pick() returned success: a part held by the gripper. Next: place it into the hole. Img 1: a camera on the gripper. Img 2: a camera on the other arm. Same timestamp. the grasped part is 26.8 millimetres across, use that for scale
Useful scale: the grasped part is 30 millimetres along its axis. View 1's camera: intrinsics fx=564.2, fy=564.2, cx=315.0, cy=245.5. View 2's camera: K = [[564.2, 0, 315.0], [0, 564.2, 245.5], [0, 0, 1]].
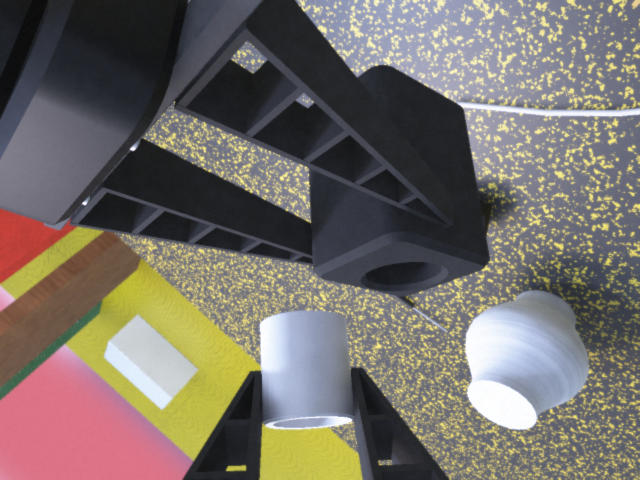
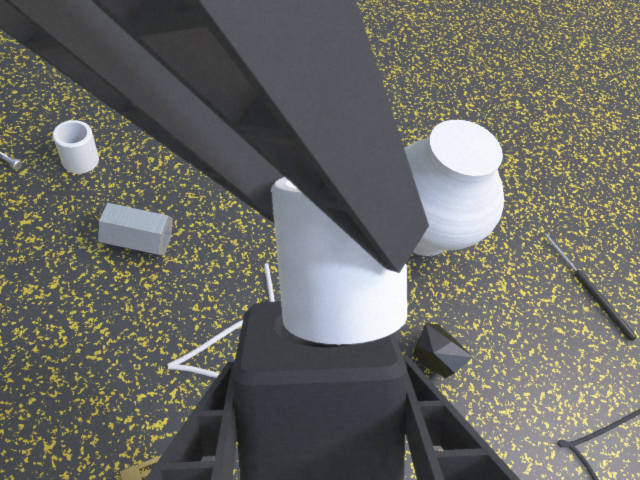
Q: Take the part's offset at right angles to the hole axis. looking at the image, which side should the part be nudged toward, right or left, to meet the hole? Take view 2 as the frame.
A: left

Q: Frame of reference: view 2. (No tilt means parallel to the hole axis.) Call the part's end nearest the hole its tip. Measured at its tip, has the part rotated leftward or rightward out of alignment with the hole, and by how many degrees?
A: Rightward, 2°

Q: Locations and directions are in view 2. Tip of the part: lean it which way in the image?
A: Left

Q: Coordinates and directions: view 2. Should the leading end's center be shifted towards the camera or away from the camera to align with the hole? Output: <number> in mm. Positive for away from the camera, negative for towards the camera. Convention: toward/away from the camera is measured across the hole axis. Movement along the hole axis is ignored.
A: 47.4

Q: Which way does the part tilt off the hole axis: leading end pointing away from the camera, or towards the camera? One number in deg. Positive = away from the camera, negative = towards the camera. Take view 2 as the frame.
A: 1
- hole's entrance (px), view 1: (404, 277)
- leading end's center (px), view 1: (303, 323)
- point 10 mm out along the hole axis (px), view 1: (406, 303)
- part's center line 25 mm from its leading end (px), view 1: (308, 405)
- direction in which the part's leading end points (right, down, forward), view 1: [-0.06, -0.91, 0.41]
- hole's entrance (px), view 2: (327, 322)
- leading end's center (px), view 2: (344, 315)
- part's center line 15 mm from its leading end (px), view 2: (341, 249)
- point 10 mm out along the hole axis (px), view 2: (326, 292)
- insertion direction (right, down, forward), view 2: [0.03, 0.96, 0.29]
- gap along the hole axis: 23.6 mm
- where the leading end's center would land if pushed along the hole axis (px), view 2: (345, 410)
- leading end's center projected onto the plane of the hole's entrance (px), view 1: (300, 253)
